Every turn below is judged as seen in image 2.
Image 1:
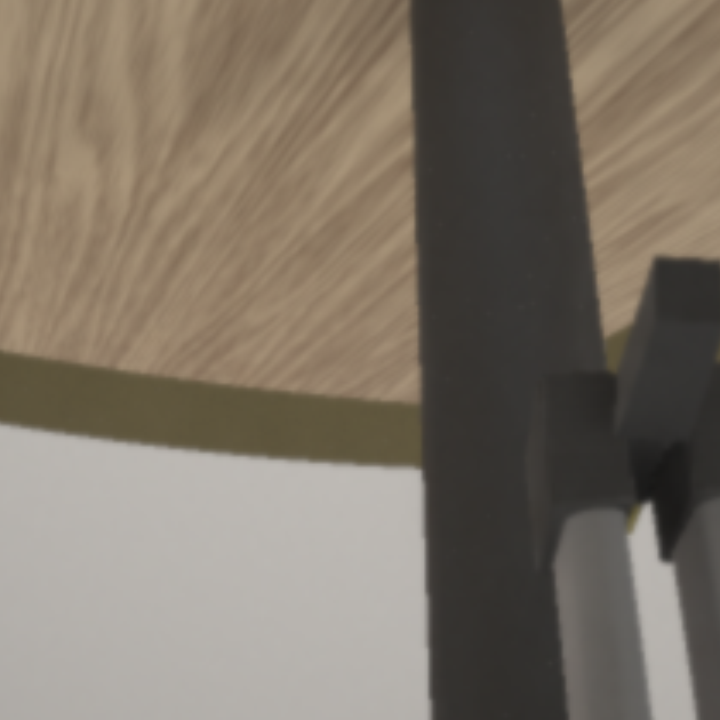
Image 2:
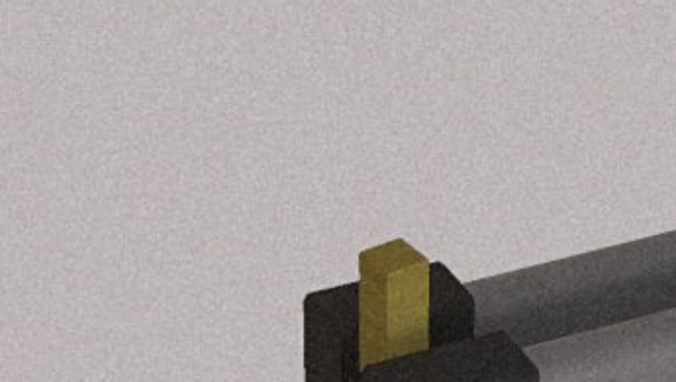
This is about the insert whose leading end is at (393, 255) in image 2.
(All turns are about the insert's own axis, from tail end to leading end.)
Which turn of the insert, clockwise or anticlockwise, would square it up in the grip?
Clockwise
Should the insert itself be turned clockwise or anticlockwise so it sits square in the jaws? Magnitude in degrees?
Clockwise, 9°
